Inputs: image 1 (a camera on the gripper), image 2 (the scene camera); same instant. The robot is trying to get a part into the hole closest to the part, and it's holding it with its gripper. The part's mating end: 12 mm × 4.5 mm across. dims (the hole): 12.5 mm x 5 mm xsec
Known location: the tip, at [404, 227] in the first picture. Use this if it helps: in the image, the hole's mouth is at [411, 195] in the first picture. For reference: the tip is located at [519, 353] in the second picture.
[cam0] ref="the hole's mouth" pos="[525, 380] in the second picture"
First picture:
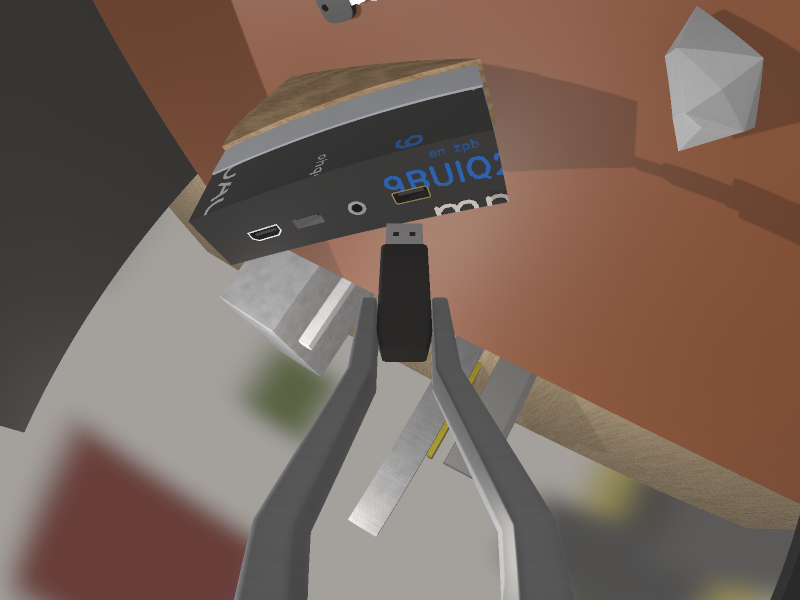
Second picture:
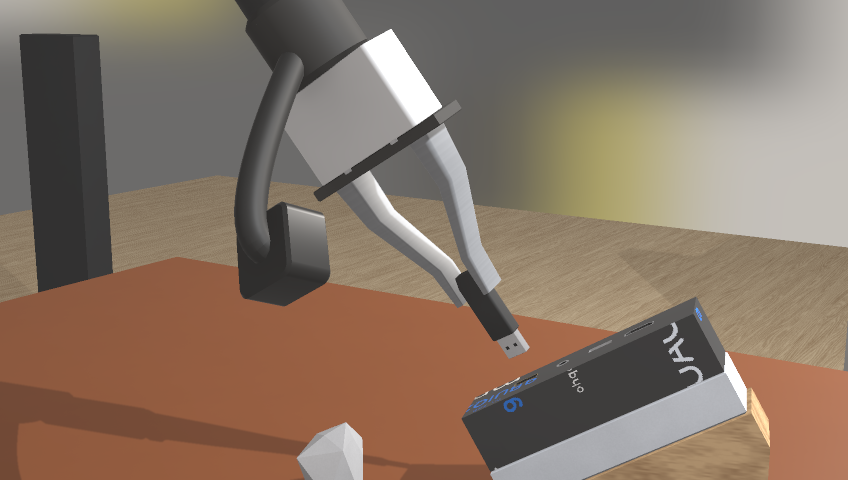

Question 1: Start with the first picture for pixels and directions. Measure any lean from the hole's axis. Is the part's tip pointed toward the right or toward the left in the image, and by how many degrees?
Toward the left, 2°
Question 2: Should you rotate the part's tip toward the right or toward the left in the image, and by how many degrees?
Toward the right, 2°
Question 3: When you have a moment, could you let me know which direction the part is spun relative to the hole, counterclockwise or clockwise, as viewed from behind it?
Clockwise
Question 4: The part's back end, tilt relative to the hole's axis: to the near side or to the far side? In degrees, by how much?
Near side, 6 deg
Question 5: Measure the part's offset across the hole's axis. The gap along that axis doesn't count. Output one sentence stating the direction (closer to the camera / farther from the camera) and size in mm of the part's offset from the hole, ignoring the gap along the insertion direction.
The part is 3.3 mm farther from the camera.
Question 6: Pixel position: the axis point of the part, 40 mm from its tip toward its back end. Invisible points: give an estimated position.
[404, 324]
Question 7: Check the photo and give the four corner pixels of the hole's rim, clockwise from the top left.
[392, 194], [426, 186], [430, 196], [397, 203]
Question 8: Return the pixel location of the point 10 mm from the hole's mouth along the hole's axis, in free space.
[410, 214]
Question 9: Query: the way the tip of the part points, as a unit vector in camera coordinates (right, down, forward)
[0.00, -0.77, 0.63]
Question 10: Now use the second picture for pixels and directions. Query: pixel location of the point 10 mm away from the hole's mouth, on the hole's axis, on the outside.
[516, 362]
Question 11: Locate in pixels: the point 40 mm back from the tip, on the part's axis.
[476, 288]
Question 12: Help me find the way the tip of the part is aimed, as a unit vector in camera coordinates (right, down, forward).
[0.55, 0.83, 0.11]
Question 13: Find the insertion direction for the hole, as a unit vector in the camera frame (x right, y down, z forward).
[0.48, 0.88, 0.05]
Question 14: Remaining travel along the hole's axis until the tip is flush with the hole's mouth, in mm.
13.2 mm
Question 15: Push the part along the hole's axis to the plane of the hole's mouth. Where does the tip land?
[531, 376]
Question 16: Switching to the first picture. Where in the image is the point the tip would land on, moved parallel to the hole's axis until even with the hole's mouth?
[405, 201]
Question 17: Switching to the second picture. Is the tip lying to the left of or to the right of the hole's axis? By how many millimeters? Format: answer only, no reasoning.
Right, 3.5 mm
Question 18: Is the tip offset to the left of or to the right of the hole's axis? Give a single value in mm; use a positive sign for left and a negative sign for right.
-3.5
